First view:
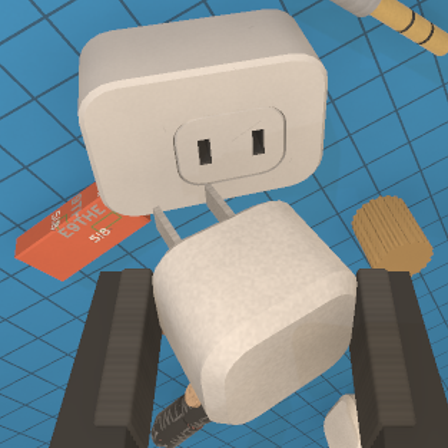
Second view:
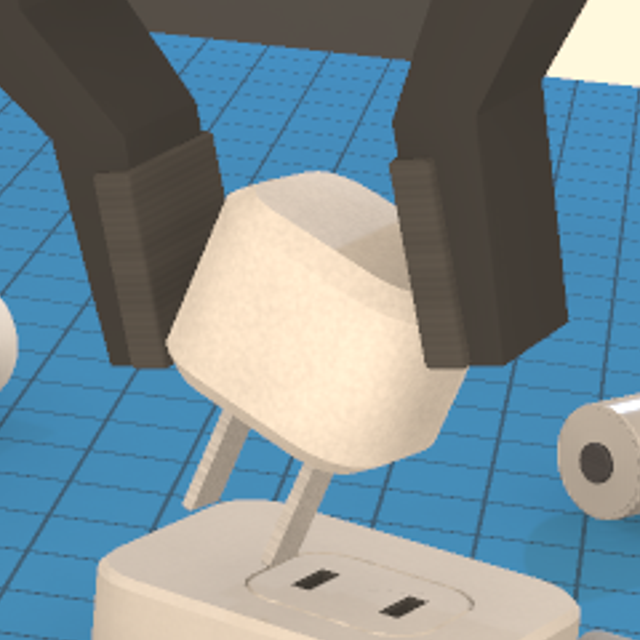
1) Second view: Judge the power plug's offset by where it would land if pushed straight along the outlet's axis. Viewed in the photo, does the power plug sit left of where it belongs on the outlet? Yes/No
Yes

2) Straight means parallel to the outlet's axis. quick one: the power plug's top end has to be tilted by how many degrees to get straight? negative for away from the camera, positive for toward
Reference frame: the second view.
-7°

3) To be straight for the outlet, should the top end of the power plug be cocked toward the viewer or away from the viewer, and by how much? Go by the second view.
Away from the viewer, 7°

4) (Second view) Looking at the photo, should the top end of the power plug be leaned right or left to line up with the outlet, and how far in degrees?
Left, 17°

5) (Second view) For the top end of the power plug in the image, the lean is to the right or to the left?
right

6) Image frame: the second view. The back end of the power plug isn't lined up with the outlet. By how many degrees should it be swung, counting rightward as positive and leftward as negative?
-17°
